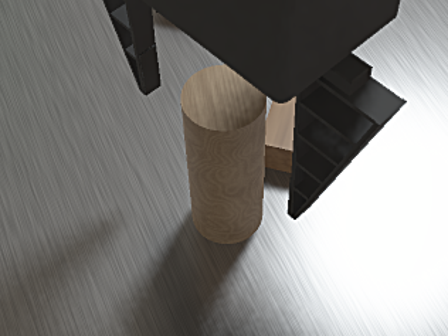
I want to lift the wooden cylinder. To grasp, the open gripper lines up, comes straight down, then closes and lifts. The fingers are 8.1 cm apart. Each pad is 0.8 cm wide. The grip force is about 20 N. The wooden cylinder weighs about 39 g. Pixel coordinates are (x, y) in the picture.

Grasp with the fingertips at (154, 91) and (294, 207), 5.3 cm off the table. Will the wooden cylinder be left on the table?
No
